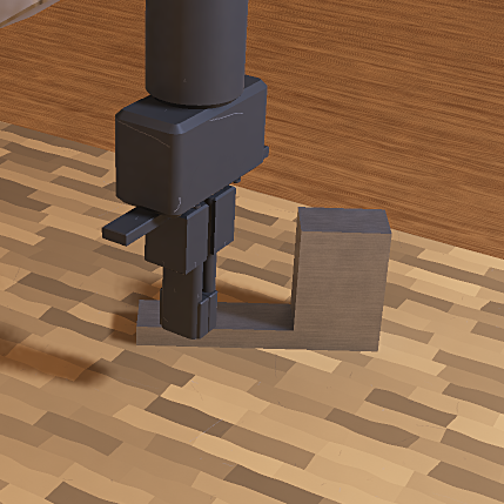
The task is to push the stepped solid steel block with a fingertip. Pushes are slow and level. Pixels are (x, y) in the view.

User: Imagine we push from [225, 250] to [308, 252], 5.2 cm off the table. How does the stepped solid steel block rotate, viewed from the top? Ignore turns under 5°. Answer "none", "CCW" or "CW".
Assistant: none
